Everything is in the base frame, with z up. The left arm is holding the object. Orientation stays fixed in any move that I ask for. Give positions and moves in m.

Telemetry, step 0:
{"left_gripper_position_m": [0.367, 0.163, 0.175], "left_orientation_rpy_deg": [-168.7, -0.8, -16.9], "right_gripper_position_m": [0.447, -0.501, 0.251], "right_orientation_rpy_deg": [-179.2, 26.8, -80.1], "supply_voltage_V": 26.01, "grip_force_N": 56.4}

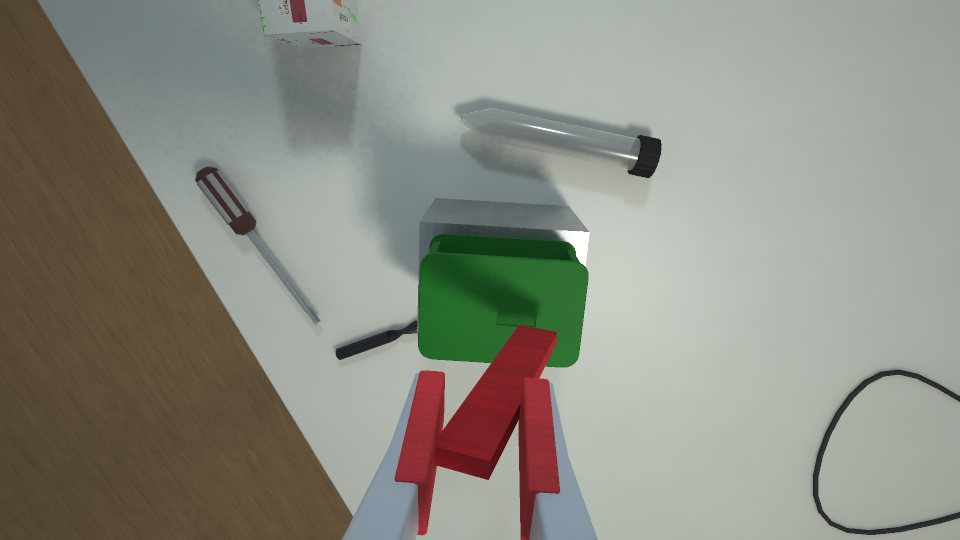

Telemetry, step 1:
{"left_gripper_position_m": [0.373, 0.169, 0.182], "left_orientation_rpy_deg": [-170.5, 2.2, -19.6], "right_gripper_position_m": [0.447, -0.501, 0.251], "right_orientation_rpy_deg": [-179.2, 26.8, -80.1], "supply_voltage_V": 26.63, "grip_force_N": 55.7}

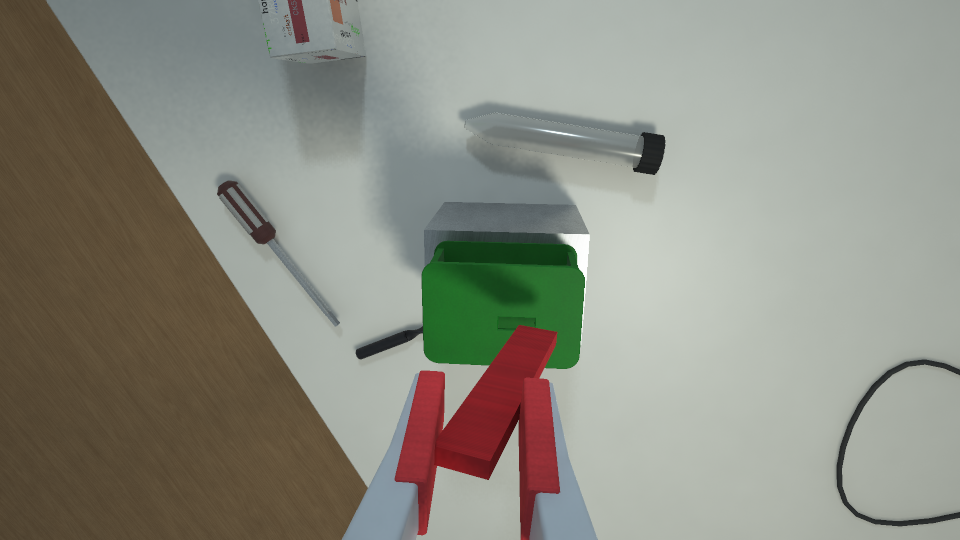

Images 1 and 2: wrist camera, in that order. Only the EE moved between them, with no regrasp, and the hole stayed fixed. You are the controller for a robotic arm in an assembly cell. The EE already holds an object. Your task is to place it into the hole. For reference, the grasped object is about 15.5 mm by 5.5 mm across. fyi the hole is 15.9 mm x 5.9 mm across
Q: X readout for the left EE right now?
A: 0.373
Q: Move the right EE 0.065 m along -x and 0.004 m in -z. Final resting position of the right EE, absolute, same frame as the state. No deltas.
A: [0.382, -0.501, 0.247]
